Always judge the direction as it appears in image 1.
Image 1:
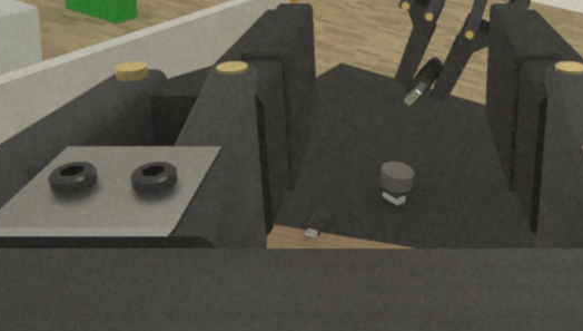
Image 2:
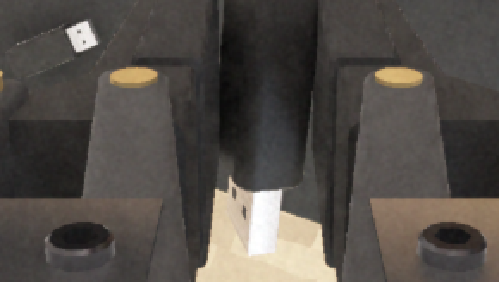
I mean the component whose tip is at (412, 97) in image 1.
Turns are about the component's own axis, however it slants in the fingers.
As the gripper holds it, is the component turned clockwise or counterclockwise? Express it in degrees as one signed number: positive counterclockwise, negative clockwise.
-18
